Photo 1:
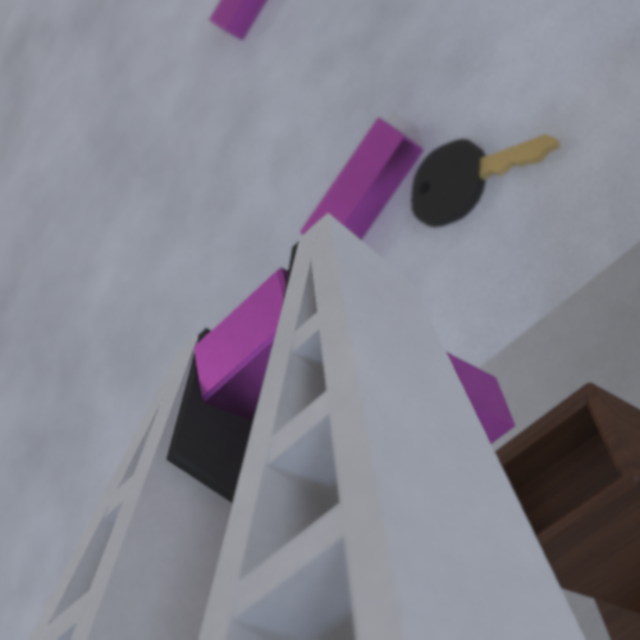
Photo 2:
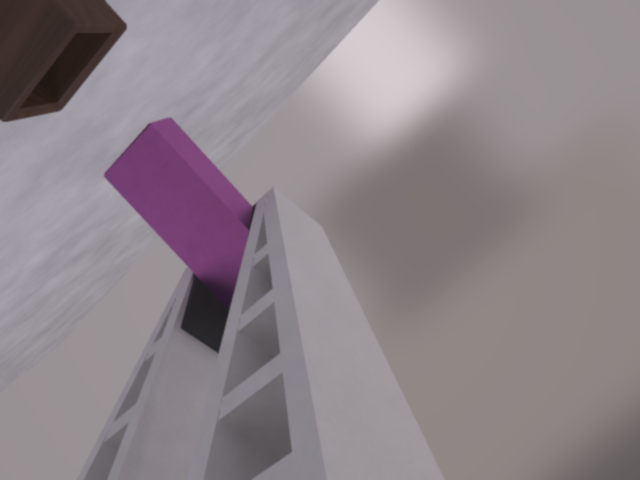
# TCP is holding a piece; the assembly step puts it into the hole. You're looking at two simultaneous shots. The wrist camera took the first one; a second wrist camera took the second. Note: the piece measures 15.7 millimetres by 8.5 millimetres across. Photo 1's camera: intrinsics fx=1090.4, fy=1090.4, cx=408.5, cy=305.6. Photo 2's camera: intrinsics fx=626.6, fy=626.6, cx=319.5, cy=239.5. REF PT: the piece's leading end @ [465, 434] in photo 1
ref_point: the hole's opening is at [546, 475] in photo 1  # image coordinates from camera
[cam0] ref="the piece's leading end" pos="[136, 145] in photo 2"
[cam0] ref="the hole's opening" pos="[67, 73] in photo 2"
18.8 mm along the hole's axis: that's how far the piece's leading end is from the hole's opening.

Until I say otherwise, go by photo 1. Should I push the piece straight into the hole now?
Yes. It's lined up and straight, so slide it straight in.
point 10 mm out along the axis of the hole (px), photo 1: [505, 457]
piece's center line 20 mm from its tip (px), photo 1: [365, 389]
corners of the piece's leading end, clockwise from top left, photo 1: [420, 441], [496, 382], [514, 426], [434, 485]
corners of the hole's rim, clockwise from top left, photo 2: [76, 36], [115, 35], [60, 105], [17, 112]
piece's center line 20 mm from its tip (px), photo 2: [204, 219]
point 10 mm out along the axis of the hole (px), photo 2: [103, 112]
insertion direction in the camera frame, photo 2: [-0.67, -0.74, -0.08]
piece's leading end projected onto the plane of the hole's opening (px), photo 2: [70, 73]
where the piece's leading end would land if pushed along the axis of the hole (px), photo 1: [545, 468]
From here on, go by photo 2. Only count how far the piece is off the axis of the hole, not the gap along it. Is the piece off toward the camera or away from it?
away
